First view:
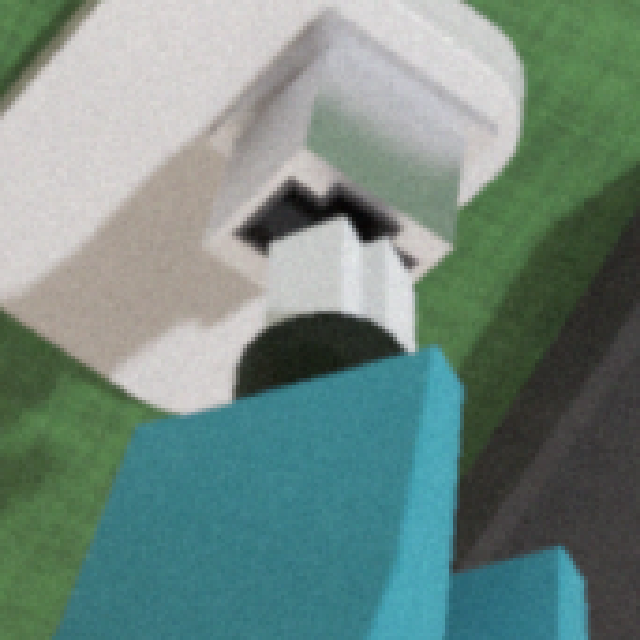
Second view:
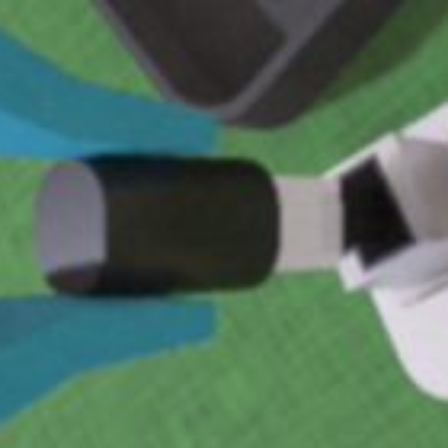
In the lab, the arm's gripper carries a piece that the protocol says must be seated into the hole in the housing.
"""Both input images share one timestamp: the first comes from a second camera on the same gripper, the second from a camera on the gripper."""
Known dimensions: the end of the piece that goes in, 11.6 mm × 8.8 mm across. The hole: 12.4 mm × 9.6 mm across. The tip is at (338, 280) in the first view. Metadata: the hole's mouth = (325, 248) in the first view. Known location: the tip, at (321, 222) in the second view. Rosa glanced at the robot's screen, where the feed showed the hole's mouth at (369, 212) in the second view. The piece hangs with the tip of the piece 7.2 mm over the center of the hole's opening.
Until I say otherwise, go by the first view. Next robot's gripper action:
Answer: Tilt the piece's back end 6 deg left and 7 deg to the far side, pivoting on its tip. Twist it 27 deg counterclockwise, as seen from its back end. Move the piece 1.7 mm left and 3.0 mm to the far side. Then slide it straight in.
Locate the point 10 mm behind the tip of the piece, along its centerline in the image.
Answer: (336, 352)
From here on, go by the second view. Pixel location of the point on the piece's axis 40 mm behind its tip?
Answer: (85, 227)
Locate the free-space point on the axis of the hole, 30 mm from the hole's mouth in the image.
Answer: (240, 205)
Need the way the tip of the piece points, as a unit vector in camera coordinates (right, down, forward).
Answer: [0.75, -0.02, 0.66]
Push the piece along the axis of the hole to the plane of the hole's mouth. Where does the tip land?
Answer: (349, 223)
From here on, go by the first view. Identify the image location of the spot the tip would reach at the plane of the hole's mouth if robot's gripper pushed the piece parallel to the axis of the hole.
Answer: (349, 227)
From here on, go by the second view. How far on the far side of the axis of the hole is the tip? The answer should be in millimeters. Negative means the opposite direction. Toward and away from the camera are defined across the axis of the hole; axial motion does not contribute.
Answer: 3.0
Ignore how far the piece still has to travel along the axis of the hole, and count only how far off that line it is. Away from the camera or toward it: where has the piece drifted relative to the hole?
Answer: Away from it
